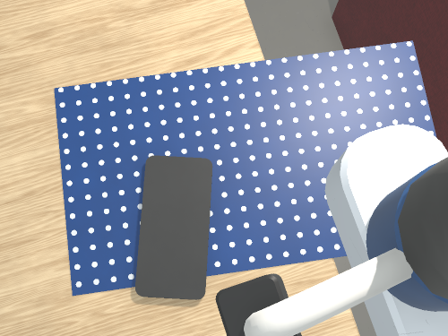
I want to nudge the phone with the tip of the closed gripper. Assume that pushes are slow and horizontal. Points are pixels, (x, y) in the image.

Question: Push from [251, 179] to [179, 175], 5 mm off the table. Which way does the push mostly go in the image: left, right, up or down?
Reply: left

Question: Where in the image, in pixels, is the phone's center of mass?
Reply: [175, 226]

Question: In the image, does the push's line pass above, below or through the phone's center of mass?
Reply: Above it

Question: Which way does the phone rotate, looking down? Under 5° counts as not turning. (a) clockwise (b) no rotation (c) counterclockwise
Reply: c
